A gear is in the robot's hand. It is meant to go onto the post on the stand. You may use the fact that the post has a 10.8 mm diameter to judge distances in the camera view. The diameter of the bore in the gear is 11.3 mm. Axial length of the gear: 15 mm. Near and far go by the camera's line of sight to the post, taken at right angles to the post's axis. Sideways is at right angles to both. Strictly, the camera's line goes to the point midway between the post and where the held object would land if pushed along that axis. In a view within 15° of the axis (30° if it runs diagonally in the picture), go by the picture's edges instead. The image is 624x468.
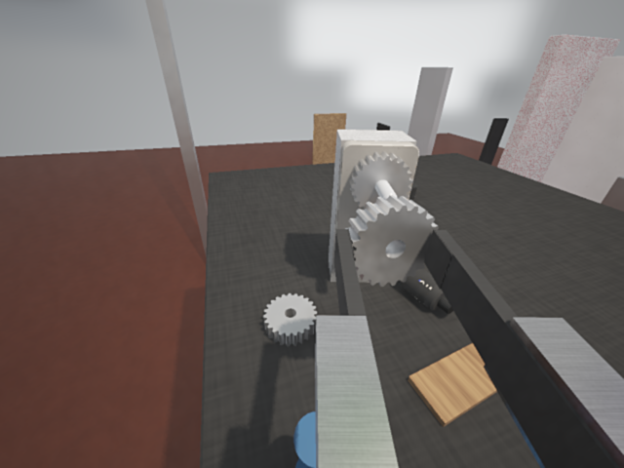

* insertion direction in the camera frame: [0.00, -0.52, 0.85]
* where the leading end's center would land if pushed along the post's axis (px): [368, 201]
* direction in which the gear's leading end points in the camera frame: [-0.19, -0.45, 0.87]
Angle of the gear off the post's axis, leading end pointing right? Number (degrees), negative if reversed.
-12
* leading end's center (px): [383, 235]
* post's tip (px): [390, 200]
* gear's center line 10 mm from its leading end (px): [391, 244]
